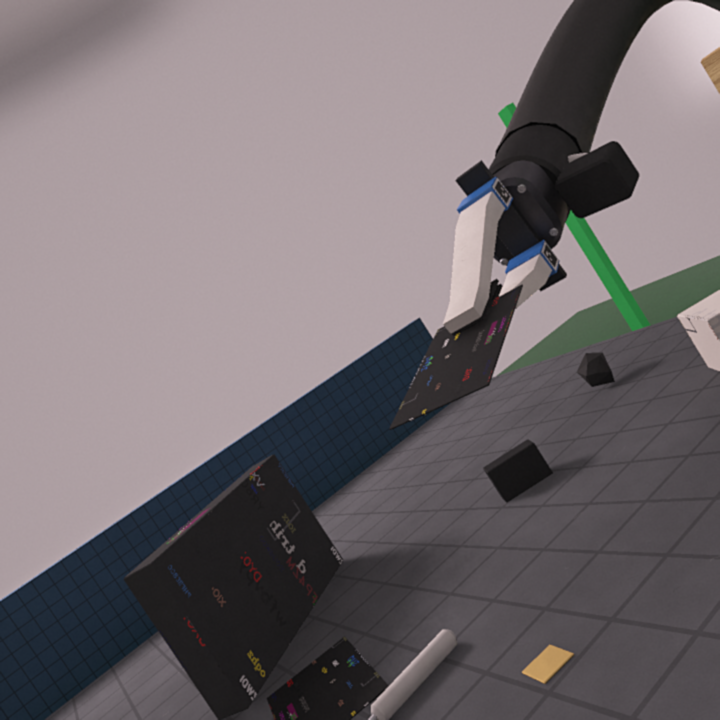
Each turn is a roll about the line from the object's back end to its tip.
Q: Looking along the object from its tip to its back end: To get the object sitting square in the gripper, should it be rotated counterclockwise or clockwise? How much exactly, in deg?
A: counterclockwise, 2 deg

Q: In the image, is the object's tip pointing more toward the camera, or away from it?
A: toward

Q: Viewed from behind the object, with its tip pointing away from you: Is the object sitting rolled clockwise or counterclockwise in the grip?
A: counterclockwise
